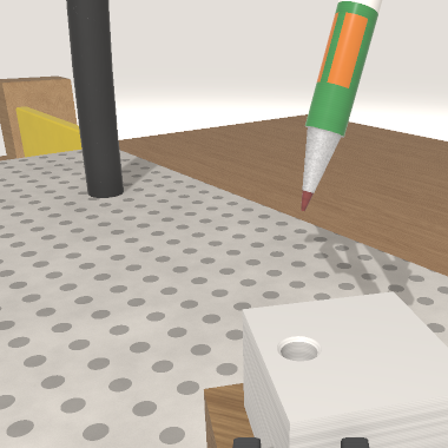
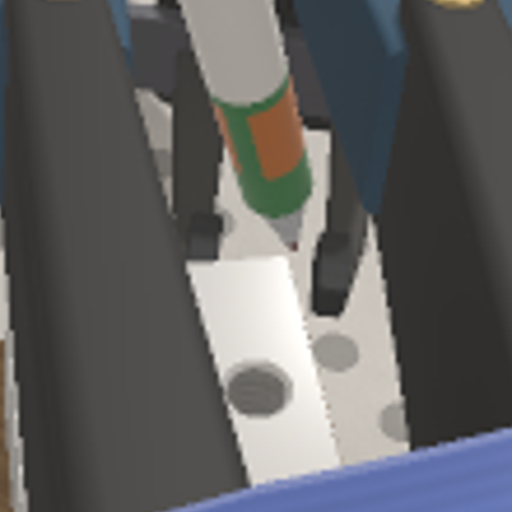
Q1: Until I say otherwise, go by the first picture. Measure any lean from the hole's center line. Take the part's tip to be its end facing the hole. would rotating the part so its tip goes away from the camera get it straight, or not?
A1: yes

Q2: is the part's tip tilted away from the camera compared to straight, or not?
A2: no

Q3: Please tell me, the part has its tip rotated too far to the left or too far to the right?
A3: Too far to the left.

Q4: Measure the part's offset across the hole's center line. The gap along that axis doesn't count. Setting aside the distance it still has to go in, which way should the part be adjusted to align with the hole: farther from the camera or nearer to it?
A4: Nearer
